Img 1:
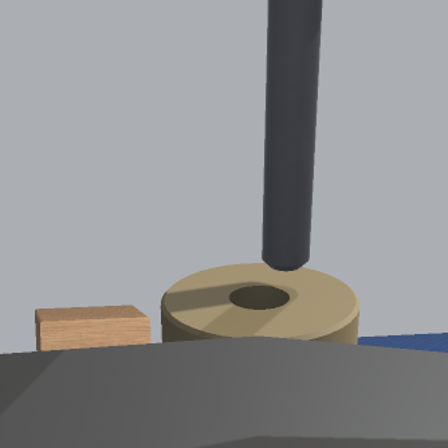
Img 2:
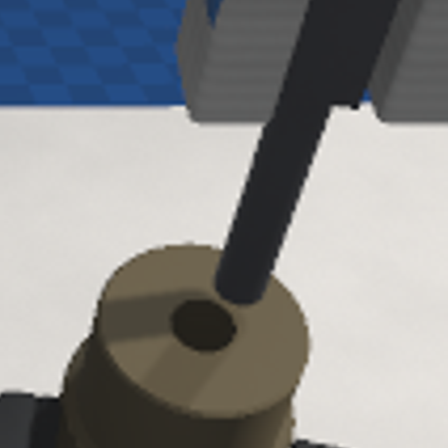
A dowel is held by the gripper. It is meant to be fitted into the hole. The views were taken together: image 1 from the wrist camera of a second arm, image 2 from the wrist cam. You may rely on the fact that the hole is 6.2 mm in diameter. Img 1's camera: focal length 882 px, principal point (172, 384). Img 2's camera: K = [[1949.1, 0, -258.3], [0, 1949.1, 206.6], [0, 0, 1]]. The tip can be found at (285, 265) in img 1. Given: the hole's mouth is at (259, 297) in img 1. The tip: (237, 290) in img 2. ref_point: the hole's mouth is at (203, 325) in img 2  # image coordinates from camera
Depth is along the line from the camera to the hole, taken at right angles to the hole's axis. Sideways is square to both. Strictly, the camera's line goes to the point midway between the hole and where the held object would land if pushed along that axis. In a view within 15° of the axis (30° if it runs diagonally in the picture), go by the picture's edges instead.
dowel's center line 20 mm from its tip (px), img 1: (292, 61)
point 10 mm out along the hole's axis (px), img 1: (260, 201)
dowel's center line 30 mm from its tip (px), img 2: (312, 72)
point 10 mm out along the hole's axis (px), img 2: (223, 261)
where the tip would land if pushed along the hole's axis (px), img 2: (232, 304)
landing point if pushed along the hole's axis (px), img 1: (284, 285)

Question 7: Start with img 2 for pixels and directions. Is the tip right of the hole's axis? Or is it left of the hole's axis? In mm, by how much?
right, 2.0 mm

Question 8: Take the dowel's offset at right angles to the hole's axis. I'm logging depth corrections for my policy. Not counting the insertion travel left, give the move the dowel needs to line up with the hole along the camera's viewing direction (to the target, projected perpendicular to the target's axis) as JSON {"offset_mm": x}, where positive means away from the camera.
{"offset_mm": -3.5}

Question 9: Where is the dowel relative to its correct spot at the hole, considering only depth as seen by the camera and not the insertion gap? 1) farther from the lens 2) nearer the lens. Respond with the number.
1

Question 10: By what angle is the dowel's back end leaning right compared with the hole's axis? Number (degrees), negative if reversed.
0

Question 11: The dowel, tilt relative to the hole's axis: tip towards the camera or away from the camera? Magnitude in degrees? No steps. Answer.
towards, 1°

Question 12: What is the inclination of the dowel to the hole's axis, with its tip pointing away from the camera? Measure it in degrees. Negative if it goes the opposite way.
-1
